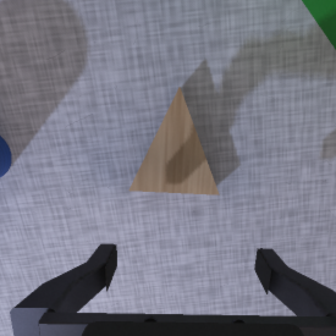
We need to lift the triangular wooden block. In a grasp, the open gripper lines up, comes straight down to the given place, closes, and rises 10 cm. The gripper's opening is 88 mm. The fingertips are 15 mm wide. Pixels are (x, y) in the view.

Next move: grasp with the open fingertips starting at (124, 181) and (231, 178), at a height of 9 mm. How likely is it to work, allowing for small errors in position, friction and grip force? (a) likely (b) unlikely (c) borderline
a
